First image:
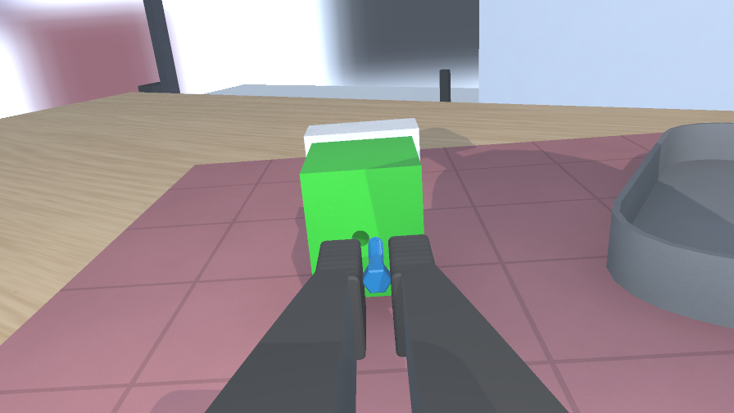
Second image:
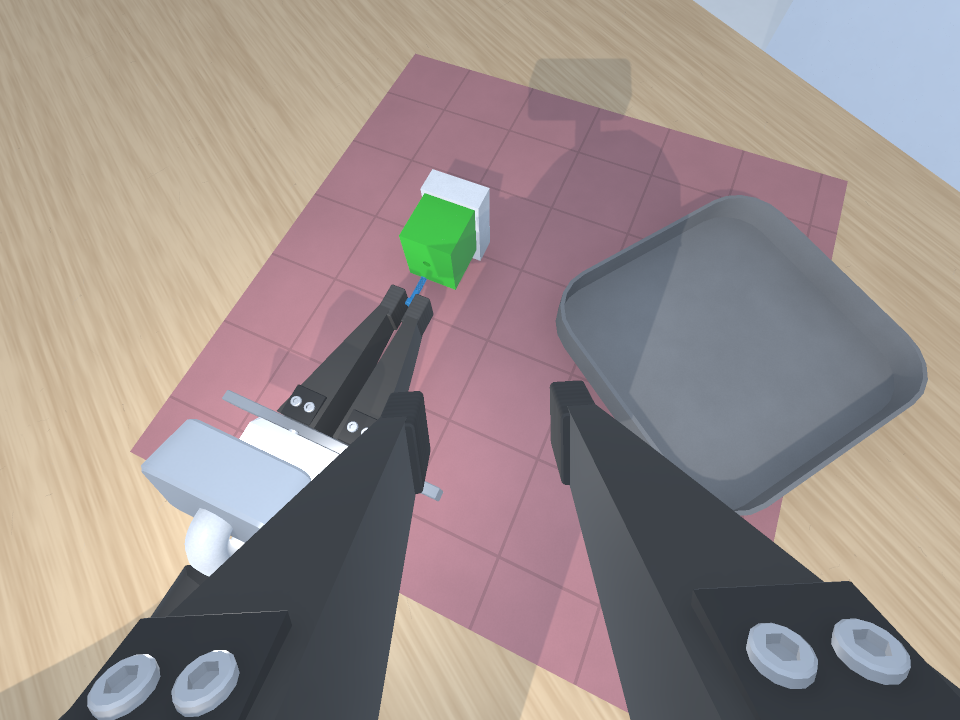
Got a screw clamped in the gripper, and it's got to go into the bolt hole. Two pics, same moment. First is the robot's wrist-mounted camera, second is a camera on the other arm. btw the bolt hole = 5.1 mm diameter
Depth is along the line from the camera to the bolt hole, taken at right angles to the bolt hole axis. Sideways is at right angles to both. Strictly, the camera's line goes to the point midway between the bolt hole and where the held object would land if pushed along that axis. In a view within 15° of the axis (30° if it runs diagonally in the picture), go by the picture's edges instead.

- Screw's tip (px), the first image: [375, 243]
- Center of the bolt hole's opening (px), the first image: [360, 238]
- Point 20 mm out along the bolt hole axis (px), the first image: [359, 270]
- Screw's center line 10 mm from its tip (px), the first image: [376, 261]
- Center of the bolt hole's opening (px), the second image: [426, 264]
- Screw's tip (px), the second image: [424, 278]
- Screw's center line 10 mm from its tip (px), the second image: [416, 291]
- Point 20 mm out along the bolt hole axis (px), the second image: [412, 289]
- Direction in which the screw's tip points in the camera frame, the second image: [0.40, -0.87, 0.28]
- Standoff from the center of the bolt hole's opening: 11.8 mm
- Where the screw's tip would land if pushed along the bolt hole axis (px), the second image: [432, 263]
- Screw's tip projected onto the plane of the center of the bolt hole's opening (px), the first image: [375, 225]
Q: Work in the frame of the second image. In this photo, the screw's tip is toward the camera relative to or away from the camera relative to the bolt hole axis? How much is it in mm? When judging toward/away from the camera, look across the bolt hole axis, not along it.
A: Toward, 5.2 mm
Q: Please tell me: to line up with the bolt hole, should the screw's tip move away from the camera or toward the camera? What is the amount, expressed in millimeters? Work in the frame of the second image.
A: Away, 5.2 mm
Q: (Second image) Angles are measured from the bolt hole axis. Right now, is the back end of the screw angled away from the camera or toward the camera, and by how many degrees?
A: Away from the camera, 2 degrees
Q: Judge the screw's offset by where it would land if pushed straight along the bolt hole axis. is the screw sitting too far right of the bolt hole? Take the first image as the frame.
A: yes
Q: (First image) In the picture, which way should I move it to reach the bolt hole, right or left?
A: left
